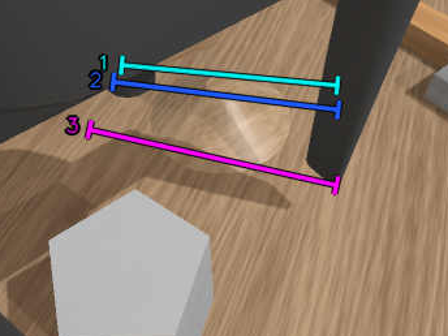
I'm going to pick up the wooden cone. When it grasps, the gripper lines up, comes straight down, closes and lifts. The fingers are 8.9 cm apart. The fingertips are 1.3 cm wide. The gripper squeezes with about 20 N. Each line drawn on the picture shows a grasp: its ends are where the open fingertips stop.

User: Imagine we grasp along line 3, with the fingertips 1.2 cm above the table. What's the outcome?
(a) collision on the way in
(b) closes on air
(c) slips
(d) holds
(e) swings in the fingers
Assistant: b
